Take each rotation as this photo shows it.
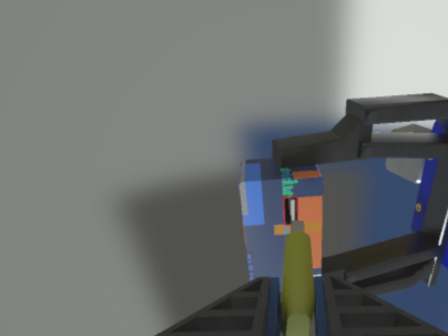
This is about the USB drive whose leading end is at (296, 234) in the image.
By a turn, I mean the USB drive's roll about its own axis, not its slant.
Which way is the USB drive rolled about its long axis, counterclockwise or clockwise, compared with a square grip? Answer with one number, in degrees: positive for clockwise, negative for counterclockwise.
5.9
